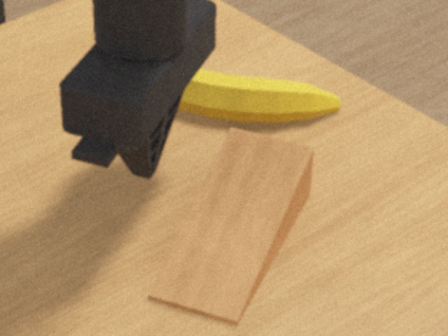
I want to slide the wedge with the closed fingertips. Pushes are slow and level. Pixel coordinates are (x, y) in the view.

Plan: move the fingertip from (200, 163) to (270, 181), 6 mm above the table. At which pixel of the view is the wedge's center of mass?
(244, 211)

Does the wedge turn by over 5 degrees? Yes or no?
Yes
